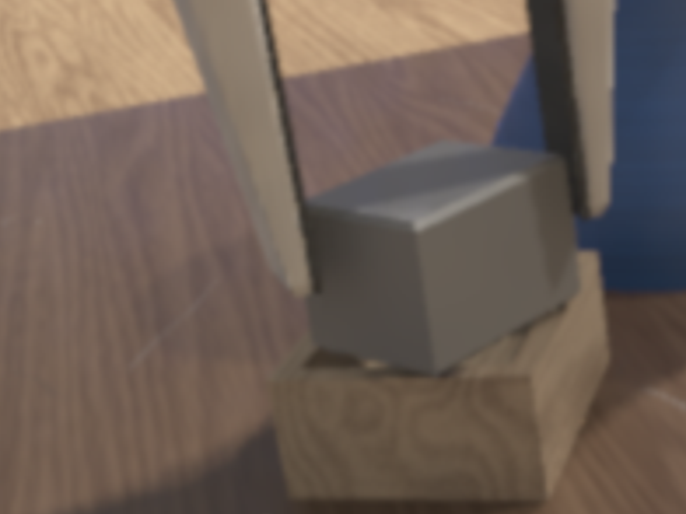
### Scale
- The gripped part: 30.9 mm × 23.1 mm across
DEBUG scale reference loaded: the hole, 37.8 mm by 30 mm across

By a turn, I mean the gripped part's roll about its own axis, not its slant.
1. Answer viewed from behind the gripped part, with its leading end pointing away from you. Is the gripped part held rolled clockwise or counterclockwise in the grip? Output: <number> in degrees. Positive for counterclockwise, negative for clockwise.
28
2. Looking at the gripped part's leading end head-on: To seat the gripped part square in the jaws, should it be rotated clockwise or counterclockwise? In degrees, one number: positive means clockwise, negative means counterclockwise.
-28
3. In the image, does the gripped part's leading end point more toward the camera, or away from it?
Away
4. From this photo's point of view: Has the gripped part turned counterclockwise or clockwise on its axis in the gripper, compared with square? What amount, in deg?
28° counterclockwise
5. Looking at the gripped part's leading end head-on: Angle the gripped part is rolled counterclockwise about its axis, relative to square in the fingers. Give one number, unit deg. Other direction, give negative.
-28
